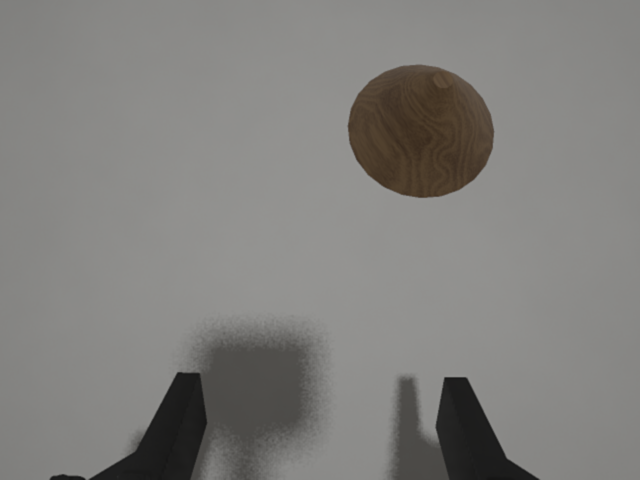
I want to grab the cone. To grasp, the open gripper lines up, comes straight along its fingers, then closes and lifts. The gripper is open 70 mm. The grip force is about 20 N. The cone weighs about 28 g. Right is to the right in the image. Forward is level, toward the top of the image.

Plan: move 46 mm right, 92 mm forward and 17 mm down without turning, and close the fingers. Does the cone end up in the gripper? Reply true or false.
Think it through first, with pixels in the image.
Open fingertips: (350, 140) and (534, 142)
Their height above the table: 26 mm
Way in: clear.
Between the pads: nothing. They close 3 mm short of it.
Answer: false
